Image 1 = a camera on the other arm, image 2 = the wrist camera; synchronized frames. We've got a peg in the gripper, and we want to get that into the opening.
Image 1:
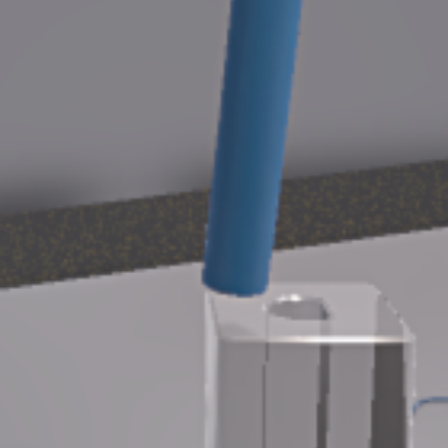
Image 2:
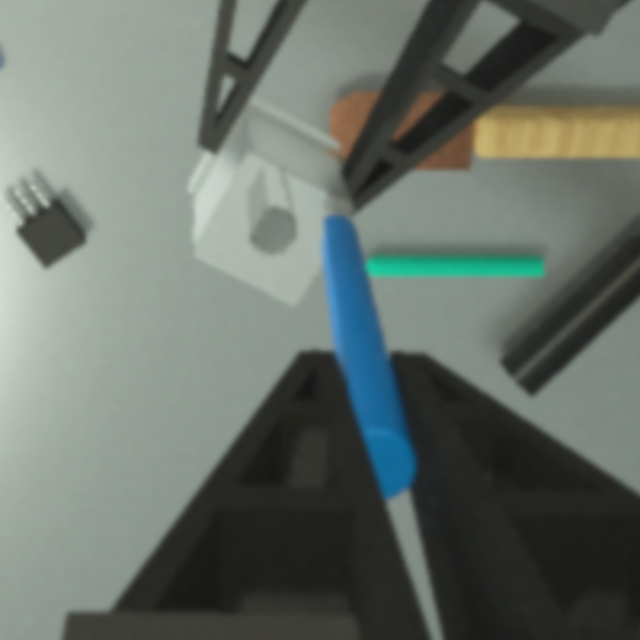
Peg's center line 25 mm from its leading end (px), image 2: [346, 295]
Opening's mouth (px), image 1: [303, 307]
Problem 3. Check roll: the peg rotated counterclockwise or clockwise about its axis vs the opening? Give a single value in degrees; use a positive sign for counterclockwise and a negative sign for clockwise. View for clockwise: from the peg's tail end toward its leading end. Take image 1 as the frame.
27
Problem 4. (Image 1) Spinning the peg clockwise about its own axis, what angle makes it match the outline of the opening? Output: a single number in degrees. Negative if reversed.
27
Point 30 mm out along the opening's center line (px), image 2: [284, 317]
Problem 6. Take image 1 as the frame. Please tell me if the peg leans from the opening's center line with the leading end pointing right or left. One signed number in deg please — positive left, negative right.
5
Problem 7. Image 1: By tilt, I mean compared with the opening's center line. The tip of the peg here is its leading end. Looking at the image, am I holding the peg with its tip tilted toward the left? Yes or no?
Yes
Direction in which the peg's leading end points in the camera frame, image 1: [-0.09, 0.98, 0.19]
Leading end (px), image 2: [335, 235]
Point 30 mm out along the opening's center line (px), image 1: [312, 38]
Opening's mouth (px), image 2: [273, 231]
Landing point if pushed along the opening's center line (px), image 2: [332, 226]
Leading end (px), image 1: [235, 286]
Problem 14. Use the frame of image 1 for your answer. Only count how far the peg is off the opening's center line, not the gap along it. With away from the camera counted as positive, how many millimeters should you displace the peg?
6 mm
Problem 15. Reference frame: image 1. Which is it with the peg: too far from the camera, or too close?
Too close to the camera, 6 mm.
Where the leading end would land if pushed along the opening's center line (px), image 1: [234, 322]
